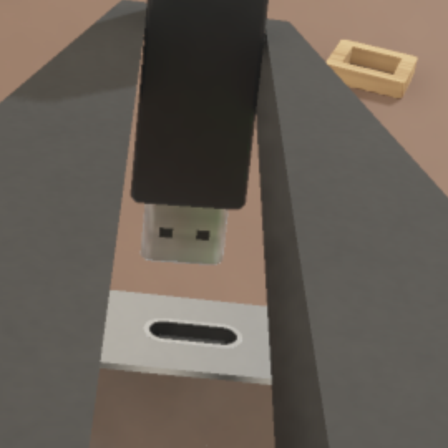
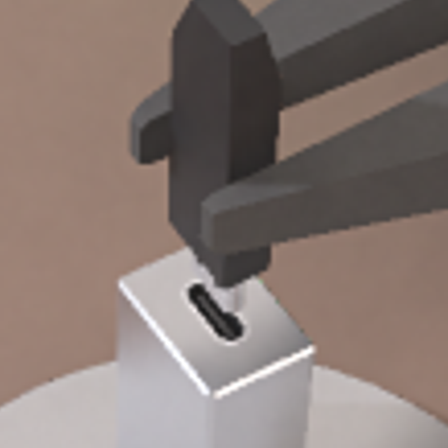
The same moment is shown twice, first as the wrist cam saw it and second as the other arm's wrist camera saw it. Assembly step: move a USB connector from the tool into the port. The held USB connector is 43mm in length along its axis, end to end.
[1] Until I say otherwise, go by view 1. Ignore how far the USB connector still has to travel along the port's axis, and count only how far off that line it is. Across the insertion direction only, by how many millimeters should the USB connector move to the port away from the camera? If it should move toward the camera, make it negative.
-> -1.4 mm
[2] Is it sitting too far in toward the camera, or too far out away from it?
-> Too far out away from it
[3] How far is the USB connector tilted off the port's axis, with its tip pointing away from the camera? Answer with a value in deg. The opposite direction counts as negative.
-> -2
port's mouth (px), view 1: [193, 333]
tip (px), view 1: [181, 258]
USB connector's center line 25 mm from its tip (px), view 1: [205, 22]
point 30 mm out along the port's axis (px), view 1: [237, 60]
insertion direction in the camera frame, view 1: [-0.17, 0.94, 0.30]
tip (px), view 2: [217, 286]
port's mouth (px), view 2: [215, 311]
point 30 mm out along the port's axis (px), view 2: [225, 122]
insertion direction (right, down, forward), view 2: [0.05, 0.65, 0.76]
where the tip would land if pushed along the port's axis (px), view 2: [214, 331]
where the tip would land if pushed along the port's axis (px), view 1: [171, 322]
